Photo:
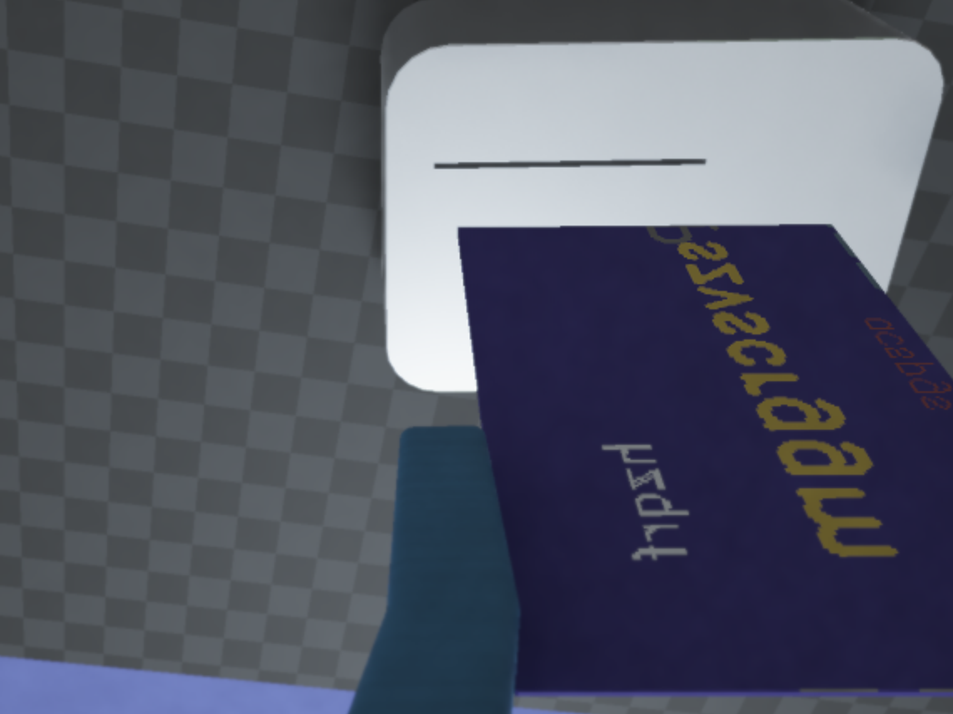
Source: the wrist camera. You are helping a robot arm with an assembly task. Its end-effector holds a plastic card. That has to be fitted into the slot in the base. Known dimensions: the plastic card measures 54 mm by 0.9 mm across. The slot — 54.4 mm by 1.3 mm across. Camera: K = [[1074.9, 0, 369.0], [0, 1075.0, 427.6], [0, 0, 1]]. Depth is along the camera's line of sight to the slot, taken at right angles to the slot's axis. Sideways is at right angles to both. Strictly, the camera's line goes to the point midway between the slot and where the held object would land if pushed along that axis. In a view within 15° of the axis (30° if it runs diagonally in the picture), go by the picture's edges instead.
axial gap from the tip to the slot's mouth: 61 mm

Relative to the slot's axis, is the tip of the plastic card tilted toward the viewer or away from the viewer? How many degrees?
toward, 1°

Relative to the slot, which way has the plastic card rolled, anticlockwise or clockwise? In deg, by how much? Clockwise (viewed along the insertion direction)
0°
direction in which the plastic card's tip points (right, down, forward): [0.01, -0.59, 0.81]
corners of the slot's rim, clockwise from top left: [439, 162], [701, 158], [700, 164], [438, 169]
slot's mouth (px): [570, 163]
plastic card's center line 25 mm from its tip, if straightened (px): [687, 308]

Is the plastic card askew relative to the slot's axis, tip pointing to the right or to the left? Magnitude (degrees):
right, 2°

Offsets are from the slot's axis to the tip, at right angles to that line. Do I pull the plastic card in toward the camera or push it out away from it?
Push it out away from the camera, 12 mm.

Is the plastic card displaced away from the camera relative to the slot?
No
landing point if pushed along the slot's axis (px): [571, 98]
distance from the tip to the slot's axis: 13 mm
